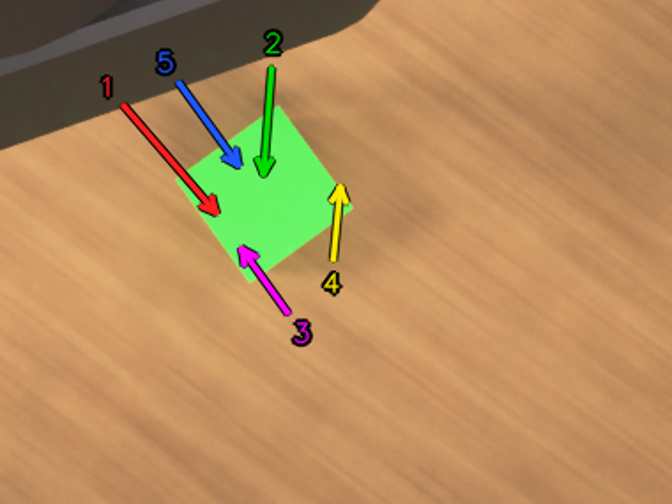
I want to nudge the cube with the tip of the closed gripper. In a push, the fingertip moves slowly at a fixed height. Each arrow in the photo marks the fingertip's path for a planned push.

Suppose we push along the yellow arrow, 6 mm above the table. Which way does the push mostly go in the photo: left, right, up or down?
up

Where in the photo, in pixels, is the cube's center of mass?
(263, 194)

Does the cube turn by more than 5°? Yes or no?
Yes
